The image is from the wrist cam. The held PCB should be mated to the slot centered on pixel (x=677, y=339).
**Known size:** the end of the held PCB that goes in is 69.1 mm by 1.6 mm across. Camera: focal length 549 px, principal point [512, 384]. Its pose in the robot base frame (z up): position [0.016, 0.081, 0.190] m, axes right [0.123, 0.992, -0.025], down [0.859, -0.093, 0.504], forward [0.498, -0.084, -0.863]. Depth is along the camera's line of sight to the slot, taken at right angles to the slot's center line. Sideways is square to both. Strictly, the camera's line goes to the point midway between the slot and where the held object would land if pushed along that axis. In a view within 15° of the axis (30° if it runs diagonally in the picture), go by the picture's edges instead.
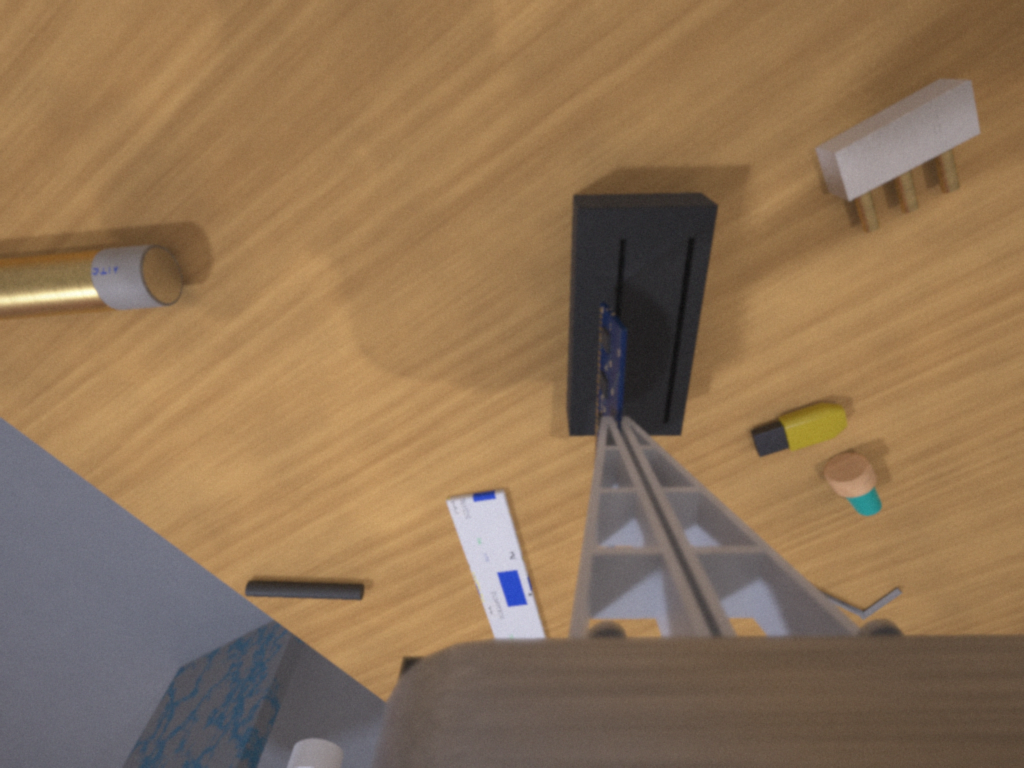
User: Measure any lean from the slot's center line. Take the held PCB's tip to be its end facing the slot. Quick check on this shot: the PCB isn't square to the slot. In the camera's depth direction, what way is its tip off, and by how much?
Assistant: Away from the camera, 9°
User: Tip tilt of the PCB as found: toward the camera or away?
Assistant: As found, the tip is tilted 9° away from the camera.
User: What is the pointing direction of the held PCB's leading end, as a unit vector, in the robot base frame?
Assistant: [0.18, -0.04, -0.98]
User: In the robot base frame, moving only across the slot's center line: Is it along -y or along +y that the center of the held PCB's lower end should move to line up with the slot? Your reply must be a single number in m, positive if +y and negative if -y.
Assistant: 0.0287
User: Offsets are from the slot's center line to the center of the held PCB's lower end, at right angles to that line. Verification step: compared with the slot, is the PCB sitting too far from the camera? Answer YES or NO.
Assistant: YES
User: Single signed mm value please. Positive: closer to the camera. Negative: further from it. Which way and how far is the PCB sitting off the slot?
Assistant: -6.4
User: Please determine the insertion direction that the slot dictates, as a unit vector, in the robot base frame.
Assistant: [0.00, 0.00, -1.00]
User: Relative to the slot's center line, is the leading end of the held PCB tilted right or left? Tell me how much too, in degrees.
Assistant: Left, 5 degrees
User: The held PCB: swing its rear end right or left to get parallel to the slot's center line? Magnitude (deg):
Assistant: Left, 5 degrees
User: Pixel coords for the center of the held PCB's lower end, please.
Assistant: [598, 403]
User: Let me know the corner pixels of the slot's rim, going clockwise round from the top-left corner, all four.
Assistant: [688, 241], [694, 241], [668, 421], [663, 421]
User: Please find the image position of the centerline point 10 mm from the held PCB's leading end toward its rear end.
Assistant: [603, 414]
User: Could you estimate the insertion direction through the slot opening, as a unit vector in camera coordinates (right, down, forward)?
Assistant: [0.03, -0.50, 0.86]
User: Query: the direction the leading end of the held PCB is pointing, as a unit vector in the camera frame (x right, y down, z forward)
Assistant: [0.00, -0.33, 0.94]
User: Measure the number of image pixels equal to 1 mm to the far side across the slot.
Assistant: 2.6
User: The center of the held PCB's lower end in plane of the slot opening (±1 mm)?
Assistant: No
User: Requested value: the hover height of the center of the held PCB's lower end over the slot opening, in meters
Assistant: 0.0122 m
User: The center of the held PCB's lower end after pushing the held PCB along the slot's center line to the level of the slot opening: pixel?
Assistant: [595, 385]
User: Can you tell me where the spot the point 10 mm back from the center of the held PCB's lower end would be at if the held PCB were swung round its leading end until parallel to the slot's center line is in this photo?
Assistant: [602, 419]
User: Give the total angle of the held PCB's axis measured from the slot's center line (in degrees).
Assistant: 11 degrees
